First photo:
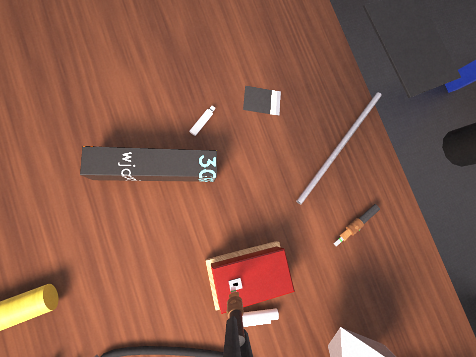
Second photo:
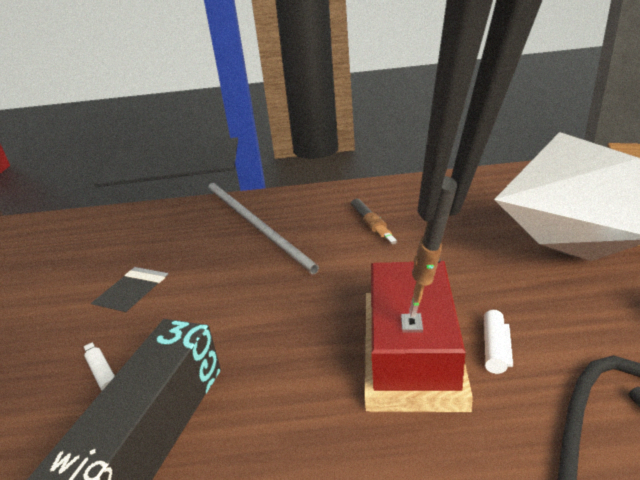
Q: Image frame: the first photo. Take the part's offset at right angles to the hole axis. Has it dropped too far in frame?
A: Yes
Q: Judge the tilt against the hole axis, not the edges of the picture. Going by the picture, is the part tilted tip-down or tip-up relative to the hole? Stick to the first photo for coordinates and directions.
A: tip-up
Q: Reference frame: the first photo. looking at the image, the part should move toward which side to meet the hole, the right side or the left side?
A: the right side
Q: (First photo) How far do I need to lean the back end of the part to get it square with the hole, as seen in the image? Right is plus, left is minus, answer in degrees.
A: 7°
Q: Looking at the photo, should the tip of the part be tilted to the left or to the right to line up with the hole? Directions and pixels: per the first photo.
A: To the left.
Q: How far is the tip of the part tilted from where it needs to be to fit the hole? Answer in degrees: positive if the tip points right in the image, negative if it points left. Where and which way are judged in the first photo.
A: +7°
